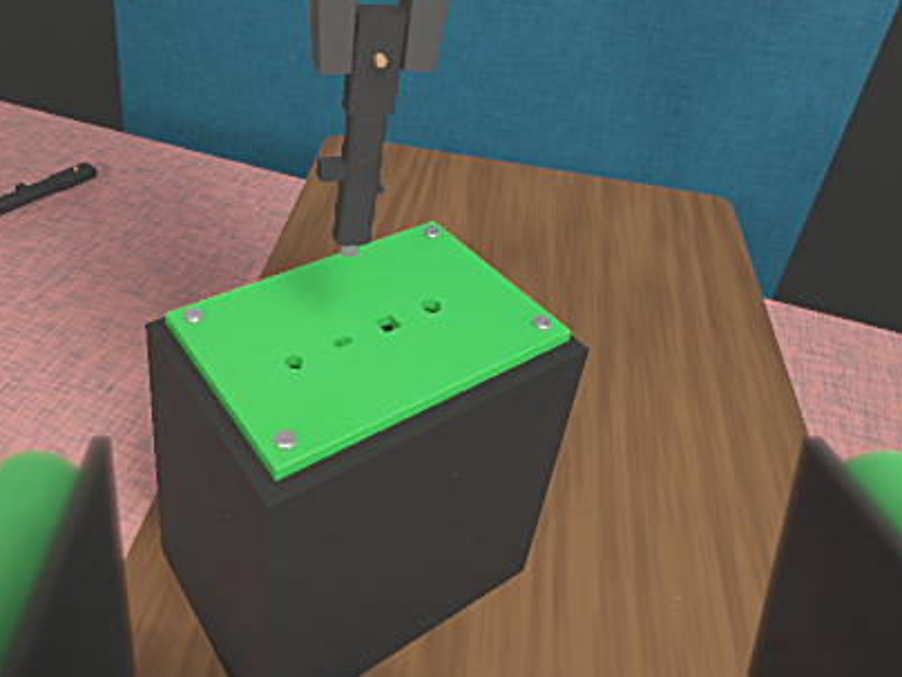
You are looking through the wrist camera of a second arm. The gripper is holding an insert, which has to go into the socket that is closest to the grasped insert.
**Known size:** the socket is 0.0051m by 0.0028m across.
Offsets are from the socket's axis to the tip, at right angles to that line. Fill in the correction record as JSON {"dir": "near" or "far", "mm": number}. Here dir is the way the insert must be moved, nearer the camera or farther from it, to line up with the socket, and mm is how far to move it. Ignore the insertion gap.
{"dir": "near", "mm": 3}
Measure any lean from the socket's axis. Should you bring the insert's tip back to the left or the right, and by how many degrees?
The right, 2°
